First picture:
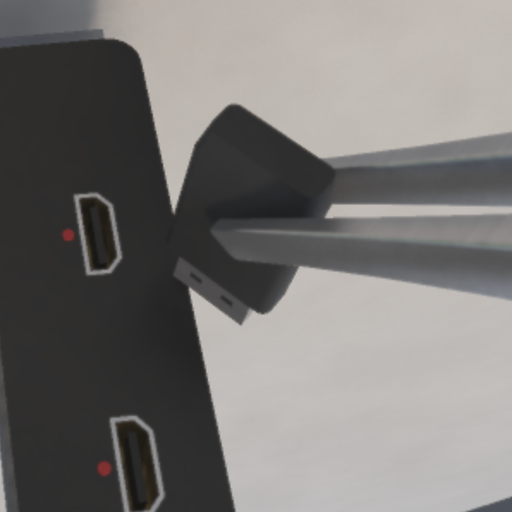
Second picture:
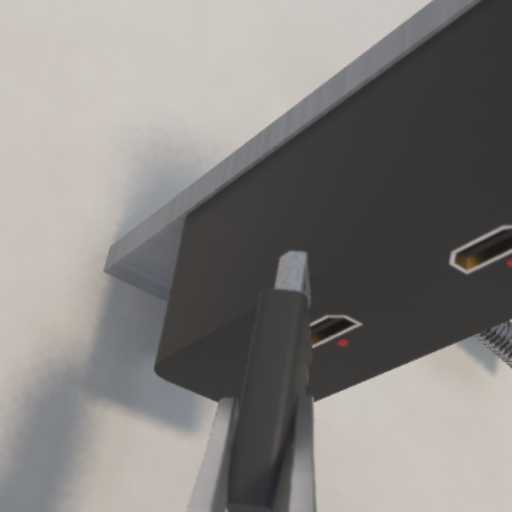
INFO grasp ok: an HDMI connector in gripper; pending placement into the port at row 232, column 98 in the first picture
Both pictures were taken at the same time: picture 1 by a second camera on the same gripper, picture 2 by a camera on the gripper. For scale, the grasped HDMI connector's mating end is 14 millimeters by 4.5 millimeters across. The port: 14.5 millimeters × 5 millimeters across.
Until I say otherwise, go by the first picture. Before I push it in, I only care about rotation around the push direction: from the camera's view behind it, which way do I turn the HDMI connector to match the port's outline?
Clockwise

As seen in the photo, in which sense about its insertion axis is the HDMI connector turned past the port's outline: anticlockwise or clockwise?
anticlockwise

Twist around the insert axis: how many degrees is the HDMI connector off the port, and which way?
42°, counterclockwise

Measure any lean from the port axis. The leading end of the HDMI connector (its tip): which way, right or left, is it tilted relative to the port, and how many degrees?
Left, 2°

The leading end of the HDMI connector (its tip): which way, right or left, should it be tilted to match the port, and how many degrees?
Right, 2°

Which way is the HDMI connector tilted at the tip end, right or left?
Left

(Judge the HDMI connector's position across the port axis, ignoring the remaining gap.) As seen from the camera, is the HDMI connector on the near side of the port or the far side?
near

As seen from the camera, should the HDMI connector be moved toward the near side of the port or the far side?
far

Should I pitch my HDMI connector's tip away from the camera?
Yes.

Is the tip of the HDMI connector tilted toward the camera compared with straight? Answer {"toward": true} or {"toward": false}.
{"toward": true}

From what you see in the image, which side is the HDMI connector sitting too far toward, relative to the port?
The right
